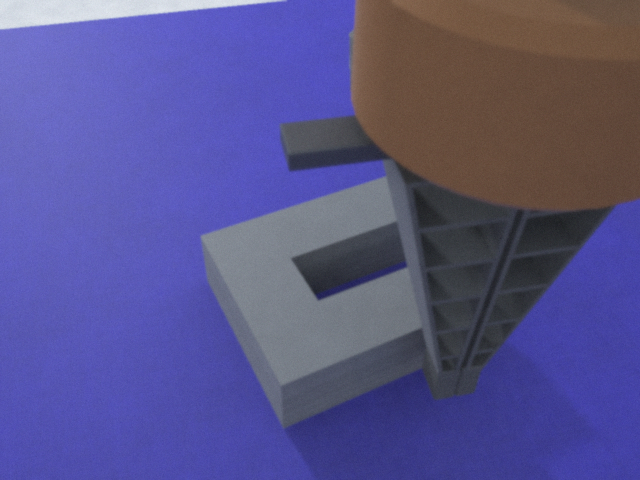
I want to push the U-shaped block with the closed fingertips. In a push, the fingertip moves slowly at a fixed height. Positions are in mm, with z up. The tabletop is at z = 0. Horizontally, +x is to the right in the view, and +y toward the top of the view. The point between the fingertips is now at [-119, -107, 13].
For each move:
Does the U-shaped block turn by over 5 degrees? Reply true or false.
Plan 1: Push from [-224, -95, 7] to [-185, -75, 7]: false
